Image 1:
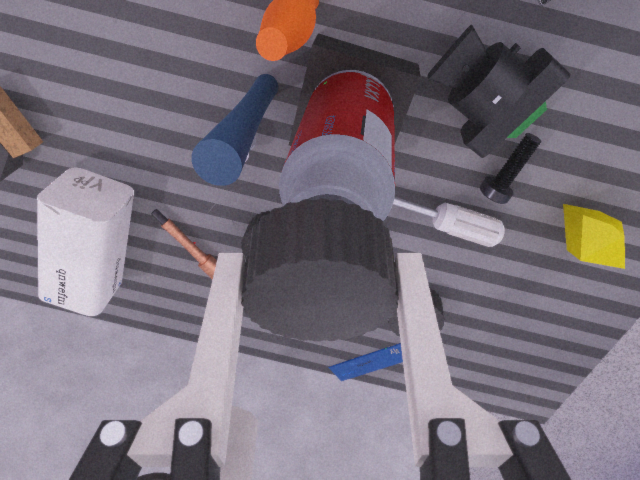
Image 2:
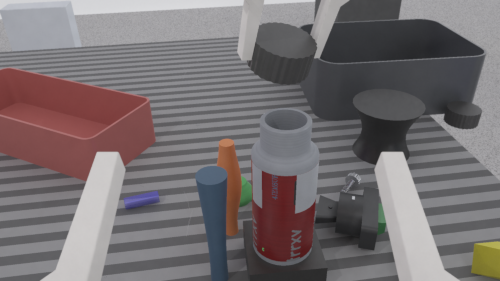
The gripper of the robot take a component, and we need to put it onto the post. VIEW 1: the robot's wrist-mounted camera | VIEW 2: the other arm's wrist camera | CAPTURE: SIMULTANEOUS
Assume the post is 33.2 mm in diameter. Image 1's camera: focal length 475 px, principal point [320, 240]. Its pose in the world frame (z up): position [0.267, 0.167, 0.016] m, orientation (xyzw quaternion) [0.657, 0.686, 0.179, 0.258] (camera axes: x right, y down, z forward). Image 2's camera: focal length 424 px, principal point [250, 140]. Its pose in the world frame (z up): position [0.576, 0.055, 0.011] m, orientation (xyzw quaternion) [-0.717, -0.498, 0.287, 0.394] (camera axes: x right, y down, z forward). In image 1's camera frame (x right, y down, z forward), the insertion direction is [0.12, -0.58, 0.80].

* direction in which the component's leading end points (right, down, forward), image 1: [0.00, -0.78, 0.62]
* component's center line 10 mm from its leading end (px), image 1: [319, 277]
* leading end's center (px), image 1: [319, 247]
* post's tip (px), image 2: [285, 119]
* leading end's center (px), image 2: [278, 65]

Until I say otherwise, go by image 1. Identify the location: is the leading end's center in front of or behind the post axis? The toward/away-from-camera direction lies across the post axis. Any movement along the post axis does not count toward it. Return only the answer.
in front
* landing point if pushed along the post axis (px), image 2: [277, 109]
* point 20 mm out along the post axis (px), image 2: [286, 90]
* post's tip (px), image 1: [329, 228]
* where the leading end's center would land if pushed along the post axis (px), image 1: [331, 191]
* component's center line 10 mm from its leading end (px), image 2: [281, 51]

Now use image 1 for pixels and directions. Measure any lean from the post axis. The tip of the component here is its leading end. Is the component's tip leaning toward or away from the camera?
It's leaning toward the camera.

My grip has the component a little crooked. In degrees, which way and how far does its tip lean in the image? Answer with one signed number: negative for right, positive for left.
9°
